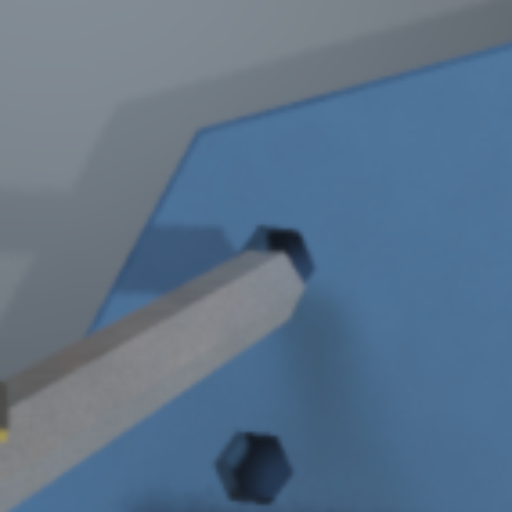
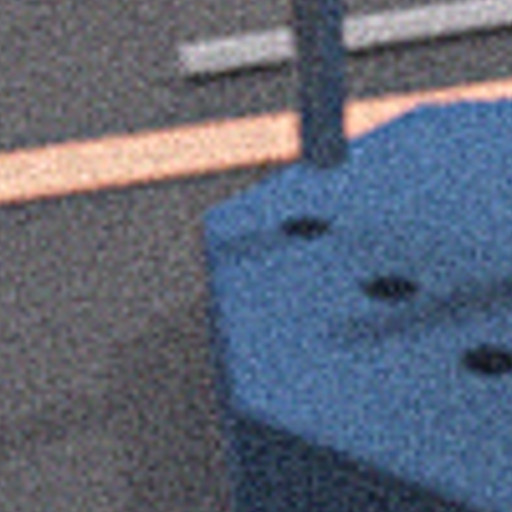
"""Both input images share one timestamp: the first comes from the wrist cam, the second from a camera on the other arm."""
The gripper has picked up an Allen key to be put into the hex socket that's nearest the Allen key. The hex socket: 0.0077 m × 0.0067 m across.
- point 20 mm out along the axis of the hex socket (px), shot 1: (243, 251)
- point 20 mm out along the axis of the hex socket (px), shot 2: (304, 74)
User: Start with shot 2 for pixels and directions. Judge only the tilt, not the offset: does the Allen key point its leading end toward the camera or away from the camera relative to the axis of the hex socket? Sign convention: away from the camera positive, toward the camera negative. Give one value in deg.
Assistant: 18
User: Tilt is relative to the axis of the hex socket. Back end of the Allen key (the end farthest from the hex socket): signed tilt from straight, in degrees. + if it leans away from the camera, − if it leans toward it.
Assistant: -18°
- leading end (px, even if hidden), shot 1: (269, 284)
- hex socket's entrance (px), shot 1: (275, 263)
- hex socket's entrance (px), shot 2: (306, 227)
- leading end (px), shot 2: (322, 157)
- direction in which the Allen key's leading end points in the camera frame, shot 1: [0.15, -0.30, 0.94]
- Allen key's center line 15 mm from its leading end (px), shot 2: (318, 58)
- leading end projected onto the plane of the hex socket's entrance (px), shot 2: (323, 232)
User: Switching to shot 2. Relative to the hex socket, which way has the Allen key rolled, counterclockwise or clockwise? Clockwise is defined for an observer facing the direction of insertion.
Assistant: counterclockwise
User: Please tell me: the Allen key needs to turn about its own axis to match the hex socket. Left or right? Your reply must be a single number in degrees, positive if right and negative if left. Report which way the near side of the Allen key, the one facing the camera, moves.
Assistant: -6
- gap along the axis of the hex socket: 10 mm
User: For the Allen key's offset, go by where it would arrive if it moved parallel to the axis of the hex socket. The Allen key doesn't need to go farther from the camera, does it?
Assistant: Yes, it does.
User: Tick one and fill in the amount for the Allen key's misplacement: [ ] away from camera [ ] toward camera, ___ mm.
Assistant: Toward camera, 2 mm
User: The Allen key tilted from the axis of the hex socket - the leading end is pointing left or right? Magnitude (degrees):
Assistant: 1° right
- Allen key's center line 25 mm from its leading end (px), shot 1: (162, 348)
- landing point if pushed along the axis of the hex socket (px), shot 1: (283, 288)
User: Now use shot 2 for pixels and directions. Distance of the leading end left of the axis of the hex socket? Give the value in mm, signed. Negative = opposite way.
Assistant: -2
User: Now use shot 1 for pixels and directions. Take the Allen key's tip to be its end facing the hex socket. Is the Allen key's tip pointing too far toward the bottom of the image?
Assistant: No
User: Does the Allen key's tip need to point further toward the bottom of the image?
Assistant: Yes
